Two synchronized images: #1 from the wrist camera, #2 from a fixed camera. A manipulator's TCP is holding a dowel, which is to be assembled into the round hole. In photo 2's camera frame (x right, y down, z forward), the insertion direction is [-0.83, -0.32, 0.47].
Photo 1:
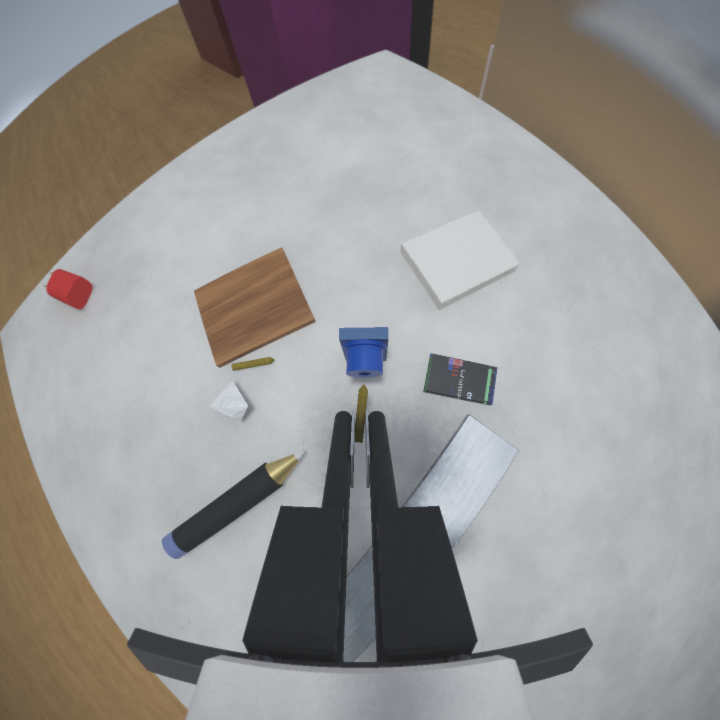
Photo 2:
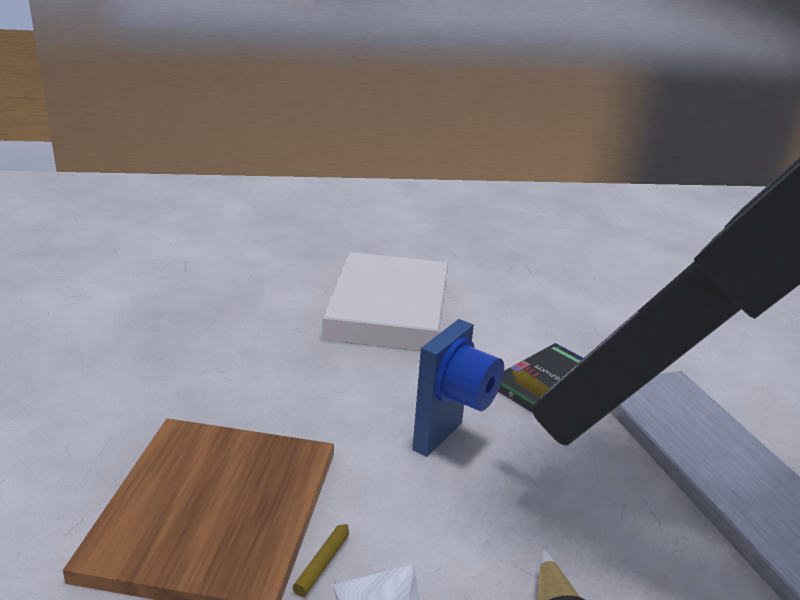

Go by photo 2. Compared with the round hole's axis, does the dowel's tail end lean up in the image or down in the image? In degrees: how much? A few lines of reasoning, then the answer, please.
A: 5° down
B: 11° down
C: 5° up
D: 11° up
Tip at [512, 371]
10 mm back along its center line: [538, 388]
If it were straight, that would be at [541, 383]
The difference has a component of 6.1 px down in the image
At about 3.24 px/mm, that's 6.1 / 3.24 = 1.9 mm
Its tail end leans asin(1.9 / 10) = 11° that way, so its tip points up in the image
Final answer: B
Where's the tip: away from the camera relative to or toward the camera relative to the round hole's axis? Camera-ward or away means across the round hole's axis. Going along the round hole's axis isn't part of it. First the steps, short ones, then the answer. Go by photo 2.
Photo 2: tip at [512, 371], round hole at [490, 385]
Photo 1: tip at [363, 384], round hole at [364, 374]
Let g be the gap along the axis, d the offset away from photo 2's camera, and s the offset downward in photo 2
s ≈ -6.6 mm
In photo 2 it looks 4.9 mm out along the axis: 0.94 g + 0.34 d = 4.9
In photo 1 it looks -0.3 mm across the axis (right is positive): 0.83 d - 0.56 s = -0.3
Solving: g = 7.0 mm, d = -4.8 mm
Final answer: Toward
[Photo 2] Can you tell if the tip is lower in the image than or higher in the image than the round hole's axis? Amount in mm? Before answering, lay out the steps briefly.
Tip at [512, 371], round hole at [490, 385]
Gap along the axis ≈ 7.0 mm
Pushed straight in, it lands at [493, 364]
Its miss has a component of 20.4 px up in the image
Scale that way ≈ 3.11 px/mm
Offset = 20.4 / 3.11 = 6.6 mm
Final answer: 6.6 mm higher
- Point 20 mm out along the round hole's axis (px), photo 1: [364, 413]
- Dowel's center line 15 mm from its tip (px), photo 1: [360, 416]
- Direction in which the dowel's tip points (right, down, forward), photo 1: [0.10, -0.99, 0.10]
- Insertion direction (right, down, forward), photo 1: [0.00, -0.97, 0.26]
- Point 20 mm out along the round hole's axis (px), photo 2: [546, 408]
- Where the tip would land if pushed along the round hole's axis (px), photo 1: [363, 370]
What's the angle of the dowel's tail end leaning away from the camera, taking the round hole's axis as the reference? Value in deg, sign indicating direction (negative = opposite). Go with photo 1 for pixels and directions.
9
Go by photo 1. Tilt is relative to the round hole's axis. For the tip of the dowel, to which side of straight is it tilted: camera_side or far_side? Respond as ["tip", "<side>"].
["tip", "camera_side"]
